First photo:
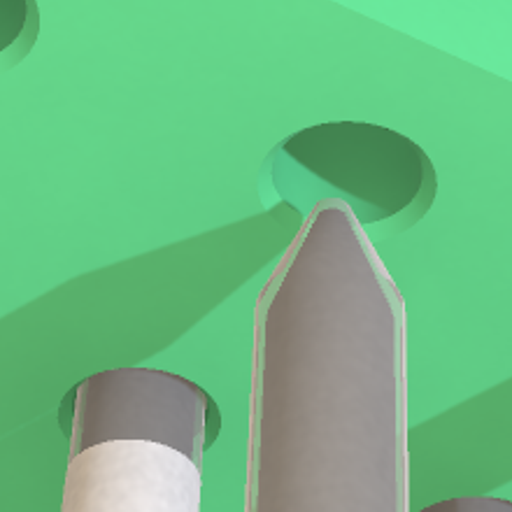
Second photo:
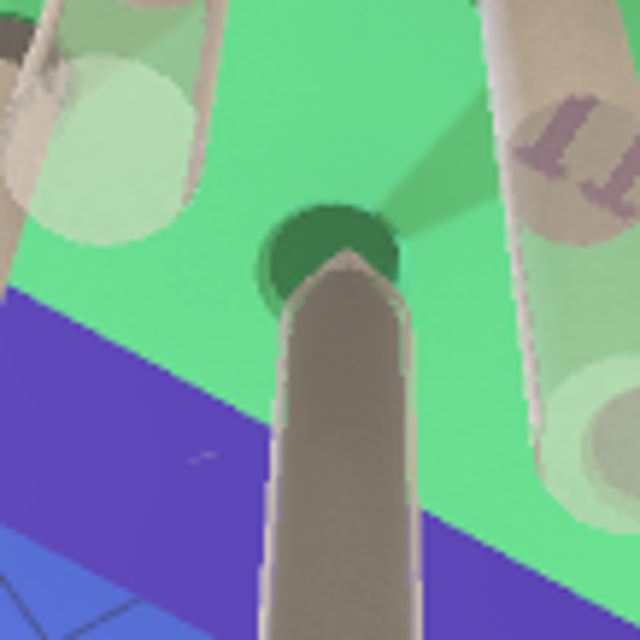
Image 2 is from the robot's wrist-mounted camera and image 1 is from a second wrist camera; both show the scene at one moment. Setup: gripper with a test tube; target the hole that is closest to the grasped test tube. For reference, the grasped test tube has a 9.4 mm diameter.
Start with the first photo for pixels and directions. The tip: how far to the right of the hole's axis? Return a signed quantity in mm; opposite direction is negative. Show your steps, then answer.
Tip at (332, 209), hole at (347, 184)
Gap along the axis ≈ 1.1 mm
Pushed straight in, it lands at (332, 197)
Its miss has a component of 14.4 px to the left
Scale that way ≈ 15.22 px/mm
Offset = 14.4 / 15.22 = 0.9 mm
Final answer: -0.9
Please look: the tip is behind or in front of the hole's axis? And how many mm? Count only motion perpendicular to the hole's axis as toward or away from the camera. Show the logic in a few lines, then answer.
The first photo: tip at (332, 209), hole at (347, 184)
The second photo: tip at (347, 264), hole at (334, 271)
Let g be the gap along the axis, d the offset away from the first photo's camera, and s the offset to the right in the first photo
s ≈ -0.9 mm
In the first photo it looks 1.6 mm out along the axis: 0.73 g + 0.68 d = 1.6
In the second photo it looks -0.5 mm out along the axis: 0.51 g - 0.86 d + 0.01 s = -0.5
Solving: g = 1.1 mm, d = 1.2 mm
Final answer: behind, 1.2 mm
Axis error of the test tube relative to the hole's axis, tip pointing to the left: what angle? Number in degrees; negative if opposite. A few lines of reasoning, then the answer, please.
Tip at (332, 209)
20 mm back along its center line: (327, 467)
If it were straight, that would be at (327, 467)
The difference has a component of 0.0 px to the right
At about 17.13 px/mm, that's 0.0 / 17.13 = 0.0 mm
Its tail end leans asin(0.0 / 20) = 0° that way
Final answer: 0
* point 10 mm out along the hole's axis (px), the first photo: (345, 305)
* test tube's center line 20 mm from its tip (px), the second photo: (344, 430)
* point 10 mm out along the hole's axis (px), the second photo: (332, 348)
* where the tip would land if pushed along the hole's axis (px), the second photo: (347, 257)
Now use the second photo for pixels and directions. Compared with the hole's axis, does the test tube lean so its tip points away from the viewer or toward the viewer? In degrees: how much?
0 deg
